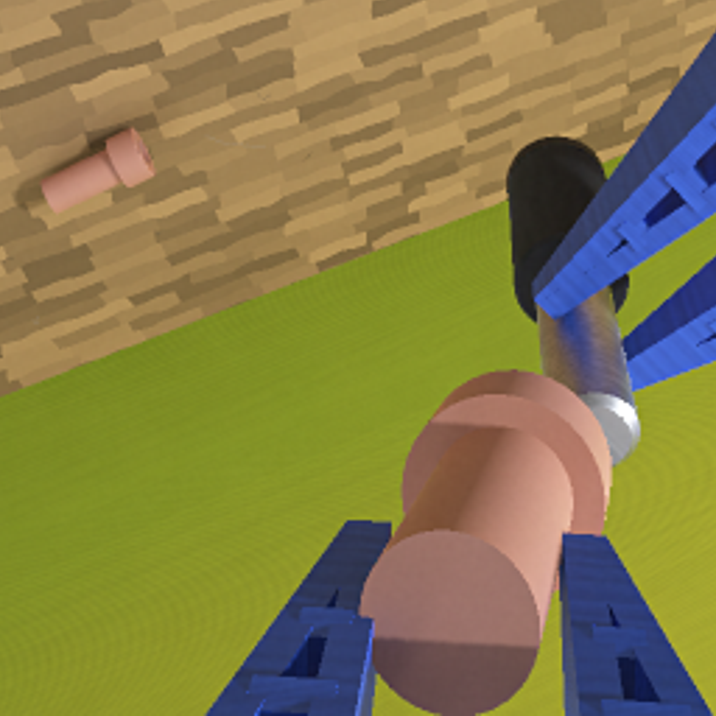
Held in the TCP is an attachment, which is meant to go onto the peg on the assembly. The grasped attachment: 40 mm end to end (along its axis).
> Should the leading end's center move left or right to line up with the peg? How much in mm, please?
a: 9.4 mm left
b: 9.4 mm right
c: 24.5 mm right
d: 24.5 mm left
b
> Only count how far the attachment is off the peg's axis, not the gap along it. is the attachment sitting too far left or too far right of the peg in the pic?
too far left
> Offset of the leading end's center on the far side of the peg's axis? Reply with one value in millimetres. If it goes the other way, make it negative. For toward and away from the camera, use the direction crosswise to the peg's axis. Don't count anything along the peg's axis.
-3.3
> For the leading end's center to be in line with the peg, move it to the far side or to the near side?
far side
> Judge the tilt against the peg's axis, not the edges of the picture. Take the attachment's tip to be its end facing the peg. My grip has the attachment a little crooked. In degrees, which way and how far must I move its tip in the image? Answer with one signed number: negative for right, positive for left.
8°
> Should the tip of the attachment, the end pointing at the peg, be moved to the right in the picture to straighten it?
No
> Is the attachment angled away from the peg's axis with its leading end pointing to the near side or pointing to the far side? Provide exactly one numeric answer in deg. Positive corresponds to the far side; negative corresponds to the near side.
20
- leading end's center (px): (516, 464)
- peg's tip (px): (594, 438)
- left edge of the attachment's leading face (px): (423, 468)
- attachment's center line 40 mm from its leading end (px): (449, 622)
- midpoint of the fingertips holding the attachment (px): (475, 548)
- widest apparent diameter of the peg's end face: 74 px
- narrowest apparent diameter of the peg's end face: 62 px
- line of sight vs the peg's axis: 36°
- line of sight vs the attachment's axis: 19°
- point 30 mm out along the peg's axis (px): (624, 632)
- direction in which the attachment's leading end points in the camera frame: [0.20, 0.02, 0.98]
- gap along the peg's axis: 8.0 mm
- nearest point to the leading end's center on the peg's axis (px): (601, 482)
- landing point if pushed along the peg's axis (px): (513, 421)
